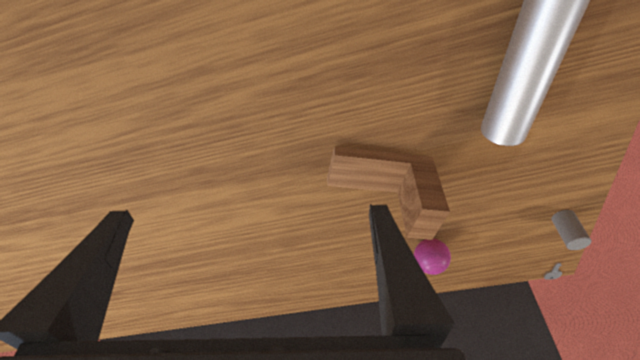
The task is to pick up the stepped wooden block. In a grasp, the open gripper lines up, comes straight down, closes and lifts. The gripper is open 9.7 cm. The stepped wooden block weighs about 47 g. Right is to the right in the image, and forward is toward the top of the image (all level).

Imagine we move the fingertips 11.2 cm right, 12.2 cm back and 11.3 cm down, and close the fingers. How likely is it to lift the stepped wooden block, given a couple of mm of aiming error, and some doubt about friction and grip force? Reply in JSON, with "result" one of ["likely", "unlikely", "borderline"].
{"result": "likely"}
